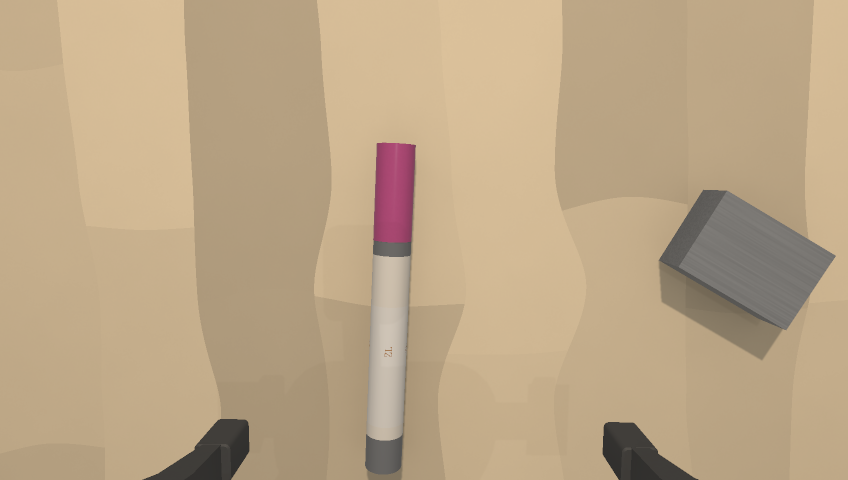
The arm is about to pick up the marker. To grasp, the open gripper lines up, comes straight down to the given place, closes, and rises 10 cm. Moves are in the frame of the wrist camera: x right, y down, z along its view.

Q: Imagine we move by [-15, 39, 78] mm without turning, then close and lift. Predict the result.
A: It's held firmly, and lifts cleanly.
